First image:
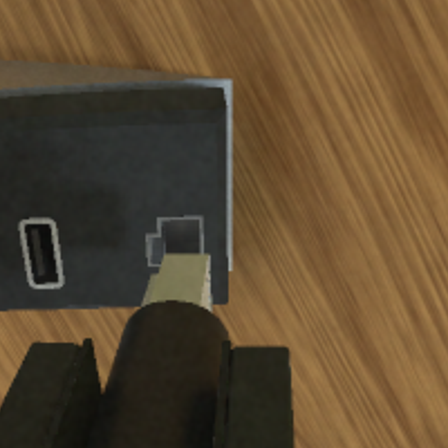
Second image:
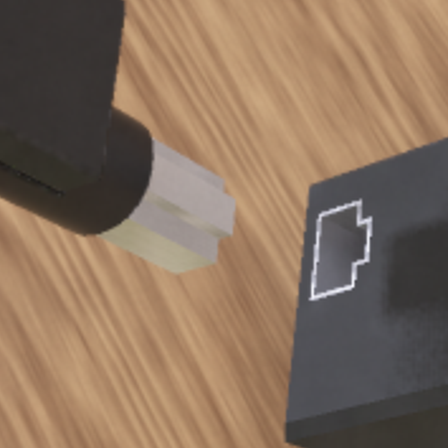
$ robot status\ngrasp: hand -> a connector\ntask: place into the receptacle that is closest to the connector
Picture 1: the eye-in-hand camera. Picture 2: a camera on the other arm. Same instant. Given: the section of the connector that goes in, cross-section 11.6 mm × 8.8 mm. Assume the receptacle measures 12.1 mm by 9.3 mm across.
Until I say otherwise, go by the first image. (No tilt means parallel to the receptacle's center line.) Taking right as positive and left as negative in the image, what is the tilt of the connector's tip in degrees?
6°

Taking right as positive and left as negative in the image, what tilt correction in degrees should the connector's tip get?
-6°

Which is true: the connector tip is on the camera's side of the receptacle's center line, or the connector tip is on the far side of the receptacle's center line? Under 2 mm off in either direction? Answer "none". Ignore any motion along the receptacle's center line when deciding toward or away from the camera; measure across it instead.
camera's side

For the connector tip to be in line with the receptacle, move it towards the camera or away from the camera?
away

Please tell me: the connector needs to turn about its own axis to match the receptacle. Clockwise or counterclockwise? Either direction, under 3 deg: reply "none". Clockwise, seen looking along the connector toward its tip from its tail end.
none

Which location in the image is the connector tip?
(189, 287)

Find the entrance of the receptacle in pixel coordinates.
(181, 249)

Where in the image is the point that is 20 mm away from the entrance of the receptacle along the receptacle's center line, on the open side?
(180, 308)

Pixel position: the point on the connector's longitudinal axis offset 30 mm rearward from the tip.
(162, 423)

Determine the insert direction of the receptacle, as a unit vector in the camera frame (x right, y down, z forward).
[-0.14, -0.46, 0.88]

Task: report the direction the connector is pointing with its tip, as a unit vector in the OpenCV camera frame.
[-0.03, -0.45, 0.89]

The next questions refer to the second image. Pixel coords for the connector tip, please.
(201, 227)

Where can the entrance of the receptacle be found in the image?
(336, 250)

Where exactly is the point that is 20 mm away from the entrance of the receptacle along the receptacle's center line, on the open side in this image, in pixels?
(223, 195)

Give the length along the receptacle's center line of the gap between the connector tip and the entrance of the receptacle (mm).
21.5 mm

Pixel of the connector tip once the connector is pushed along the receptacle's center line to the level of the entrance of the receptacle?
(325, 283)

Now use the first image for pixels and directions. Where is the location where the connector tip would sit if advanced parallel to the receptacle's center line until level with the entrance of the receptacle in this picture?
(188, 226)

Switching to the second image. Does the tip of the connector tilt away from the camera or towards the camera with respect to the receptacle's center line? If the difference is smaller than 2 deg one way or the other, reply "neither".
away
